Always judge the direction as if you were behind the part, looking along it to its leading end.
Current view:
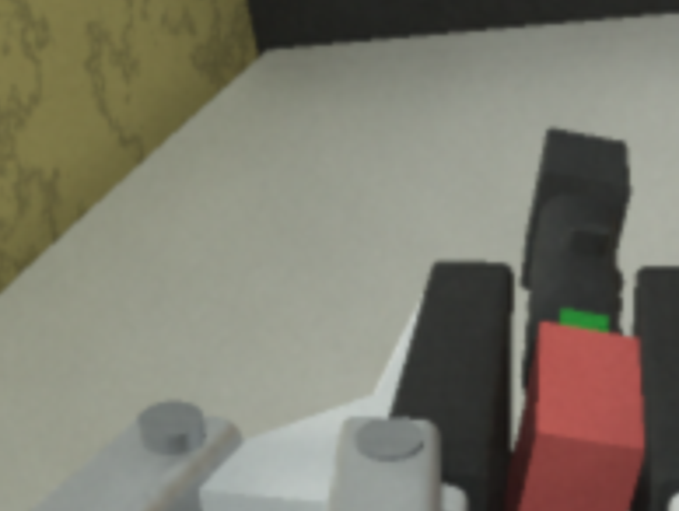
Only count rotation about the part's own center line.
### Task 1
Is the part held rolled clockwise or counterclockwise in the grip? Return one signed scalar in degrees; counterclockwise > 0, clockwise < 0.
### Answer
-9.8
